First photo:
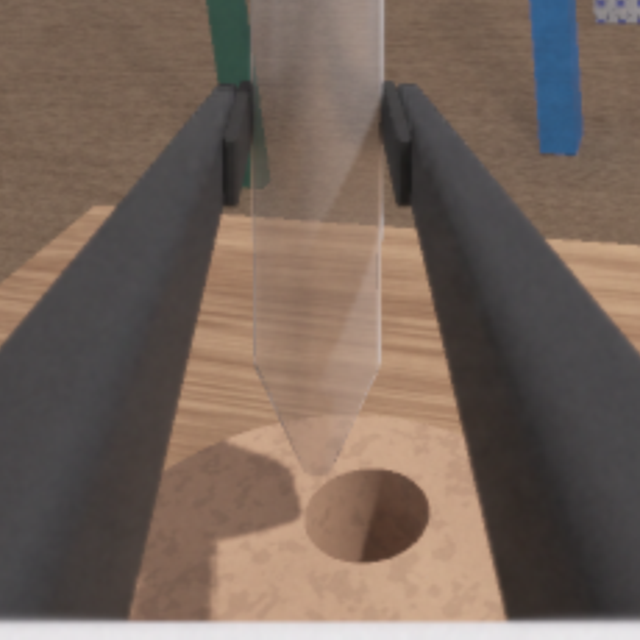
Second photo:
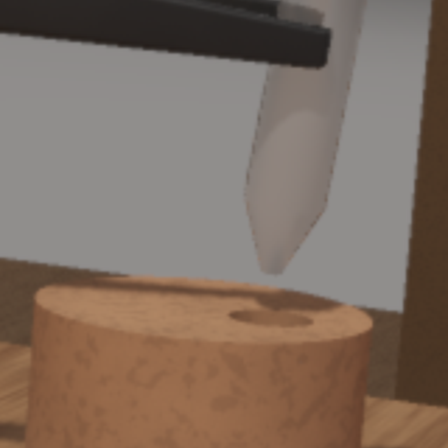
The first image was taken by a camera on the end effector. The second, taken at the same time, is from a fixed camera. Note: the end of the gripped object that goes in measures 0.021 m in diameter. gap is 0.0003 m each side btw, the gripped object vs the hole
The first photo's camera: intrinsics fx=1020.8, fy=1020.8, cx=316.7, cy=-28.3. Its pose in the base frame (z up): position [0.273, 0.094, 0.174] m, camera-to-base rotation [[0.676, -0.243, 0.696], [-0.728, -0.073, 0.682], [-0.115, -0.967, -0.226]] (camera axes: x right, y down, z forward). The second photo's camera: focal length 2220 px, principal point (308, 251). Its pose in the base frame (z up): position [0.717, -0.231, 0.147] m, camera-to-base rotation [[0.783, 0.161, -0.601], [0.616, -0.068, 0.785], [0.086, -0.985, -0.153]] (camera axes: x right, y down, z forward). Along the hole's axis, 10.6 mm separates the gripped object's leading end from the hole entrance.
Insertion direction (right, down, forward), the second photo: [-0.09, 0.98, 0.15]
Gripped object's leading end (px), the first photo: (317, 465)
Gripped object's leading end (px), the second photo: (270, 271)
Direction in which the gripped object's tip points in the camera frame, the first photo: [0.00, 0.99, 0.13]
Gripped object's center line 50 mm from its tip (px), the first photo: (317, 178)
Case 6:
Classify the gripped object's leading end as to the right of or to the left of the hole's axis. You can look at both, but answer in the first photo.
Left
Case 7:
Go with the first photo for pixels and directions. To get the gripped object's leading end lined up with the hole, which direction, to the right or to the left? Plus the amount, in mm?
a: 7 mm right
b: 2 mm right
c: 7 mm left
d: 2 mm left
a
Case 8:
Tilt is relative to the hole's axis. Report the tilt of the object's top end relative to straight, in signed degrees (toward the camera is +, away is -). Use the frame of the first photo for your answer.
-5°
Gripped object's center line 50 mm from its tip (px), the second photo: (307, 81)
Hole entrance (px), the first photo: (366, 513)
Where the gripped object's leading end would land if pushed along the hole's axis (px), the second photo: (267, 312)
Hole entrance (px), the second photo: (270, 318)
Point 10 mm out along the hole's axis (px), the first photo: (360, 462)
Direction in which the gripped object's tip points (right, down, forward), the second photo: [-0.19, 0.95, 0.25]
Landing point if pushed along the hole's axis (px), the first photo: (324, 519)
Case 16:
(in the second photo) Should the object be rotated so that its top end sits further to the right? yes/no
no
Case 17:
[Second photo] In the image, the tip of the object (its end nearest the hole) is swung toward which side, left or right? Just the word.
left
